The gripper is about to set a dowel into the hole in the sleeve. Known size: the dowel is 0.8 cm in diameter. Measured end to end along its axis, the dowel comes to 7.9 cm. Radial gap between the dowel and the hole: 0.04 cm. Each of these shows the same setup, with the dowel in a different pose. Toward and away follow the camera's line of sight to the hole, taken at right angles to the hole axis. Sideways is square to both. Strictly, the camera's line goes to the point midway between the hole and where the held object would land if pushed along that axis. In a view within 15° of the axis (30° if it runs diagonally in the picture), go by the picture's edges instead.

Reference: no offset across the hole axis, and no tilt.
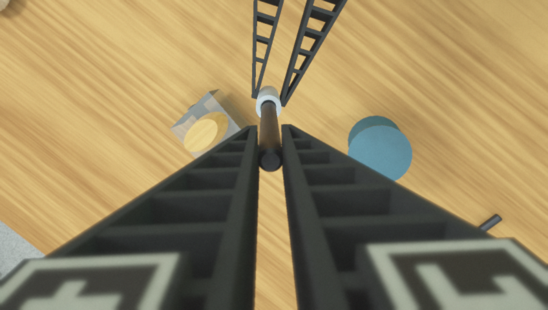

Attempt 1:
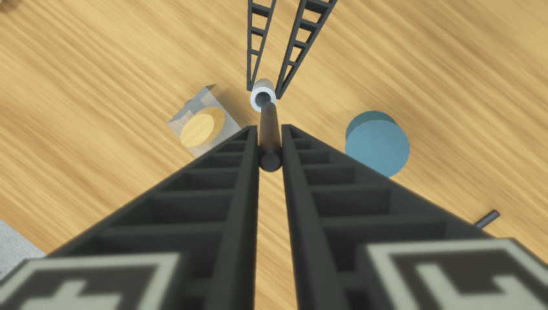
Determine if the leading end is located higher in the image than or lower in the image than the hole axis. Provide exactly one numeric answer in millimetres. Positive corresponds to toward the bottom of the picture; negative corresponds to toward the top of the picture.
4.0
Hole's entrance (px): [263, 99]

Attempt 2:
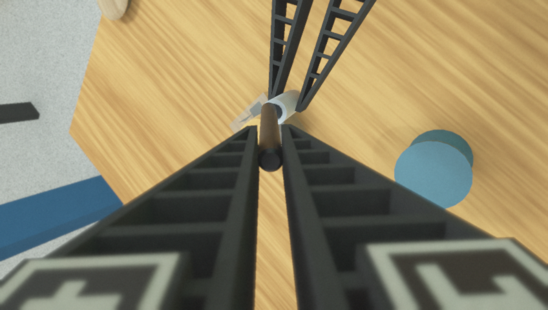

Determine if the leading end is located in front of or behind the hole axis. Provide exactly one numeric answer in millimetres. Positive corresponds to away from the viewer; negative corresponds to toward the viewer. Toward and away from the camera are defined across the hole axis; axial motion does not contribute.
1.4
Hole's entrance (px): [274, 112]

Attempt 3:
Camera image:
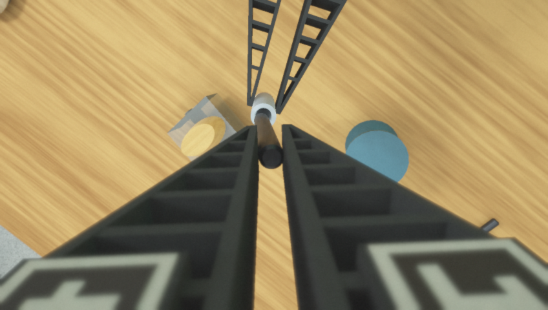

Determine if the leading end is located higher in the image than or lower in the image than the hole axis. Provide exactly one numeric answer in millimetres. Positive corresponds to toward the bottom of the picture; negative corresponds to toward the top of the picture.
1.5
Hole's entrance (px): [263, 116]

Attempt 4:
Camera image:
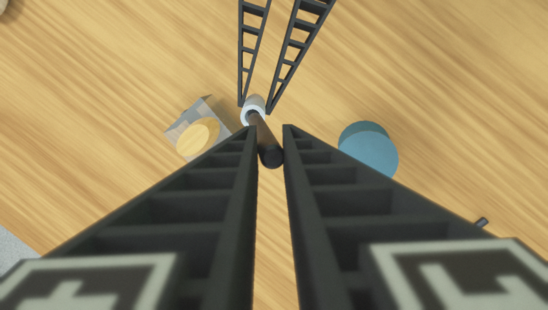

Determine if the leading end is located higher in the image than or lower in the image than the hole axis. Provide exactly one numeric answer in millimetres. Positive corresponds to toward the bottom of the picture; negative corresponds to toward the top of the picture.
-0.6
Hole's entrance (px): [252, 117]

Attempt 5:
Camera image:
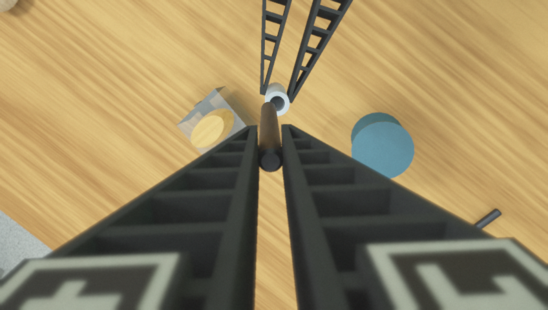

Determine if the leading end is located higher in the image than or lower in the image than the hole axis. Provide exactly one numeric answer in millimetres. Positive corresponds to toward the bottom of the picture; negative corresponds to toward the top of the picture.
0.5
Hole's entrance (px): [277, 103]

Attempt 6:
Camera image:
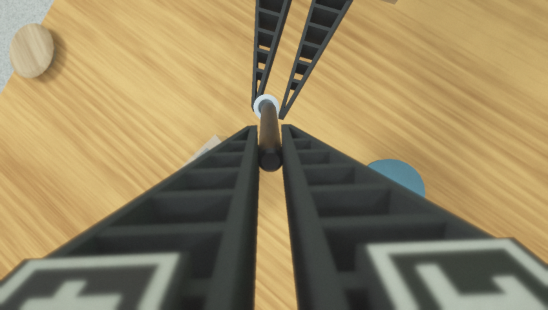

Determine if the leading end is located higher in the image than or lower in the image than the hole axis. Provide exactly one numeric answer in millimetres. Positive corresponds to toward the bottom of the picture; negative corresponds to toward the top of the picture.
1.7
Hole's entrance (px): [266, 107]
